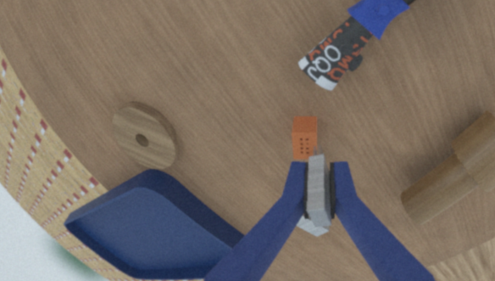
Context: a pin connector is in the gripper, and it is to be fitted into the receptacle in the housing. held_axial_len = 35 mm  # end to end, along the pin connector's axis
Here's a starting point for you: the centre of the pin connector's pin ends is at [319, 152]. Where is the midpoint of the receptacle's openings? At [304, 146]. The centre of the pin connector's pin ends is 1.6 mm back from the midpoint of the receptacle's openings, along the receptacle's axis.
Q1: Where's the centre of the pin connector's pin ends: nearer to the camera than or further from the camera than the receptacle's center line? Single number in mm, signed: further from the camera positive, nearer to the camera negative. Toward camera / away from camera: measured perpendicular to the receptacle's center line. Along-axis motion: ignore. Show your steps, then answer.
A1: Tip at [319, 152], receptacle at [304, 146]
Gap along the axis ≈ 1.6 mm
Pushed straight in, it lands at [319, 149]
Its miss has a component of 3.0 px further from the camera
Scale that way ≈ 1.7 px/mm
Offset = 3.0 / 1.7 = 1.8 mm
Answer: 1.8
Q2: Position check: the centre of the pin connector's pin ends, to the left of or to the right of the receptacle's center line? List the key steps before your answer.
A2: Tip at [319, 152], receptacle at [304, 146]
Gap along the axis ≈ 1.6 mm
Pushed straight in, it lands at [319, 149]
Its miss has a component of 15.1 px to the right
Scale that way ≈ 2.26 px/mm
Offset = 15.1 / 2.26 = 6.7 mm
Answer: Right
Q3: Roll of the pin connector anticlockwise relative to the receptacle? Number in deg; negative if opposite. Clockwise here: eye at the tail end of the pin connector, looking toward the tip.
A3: 14
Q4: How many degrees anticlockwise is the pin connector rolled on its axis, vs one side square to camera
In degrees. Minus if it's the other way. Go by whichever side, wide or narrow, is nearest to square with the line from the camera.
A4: 14
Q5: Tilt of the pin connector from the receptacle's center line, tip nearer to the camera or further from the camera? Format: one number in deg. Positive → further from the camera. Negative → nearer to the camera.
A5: -1
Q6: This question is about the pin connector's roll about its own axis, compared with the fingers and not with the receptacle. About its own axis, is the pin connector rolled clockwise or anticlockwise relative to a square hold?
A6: Anticlockwise
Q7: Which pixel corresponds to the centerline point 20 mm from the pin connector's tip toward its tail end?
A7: [319, 186]
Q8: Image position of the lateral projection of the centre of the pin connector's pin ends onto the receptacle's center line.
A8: [304, 148]
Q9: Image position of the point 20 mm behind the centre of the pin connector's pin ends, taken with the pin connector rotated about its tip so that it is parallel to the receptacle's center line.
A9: [319, 186]
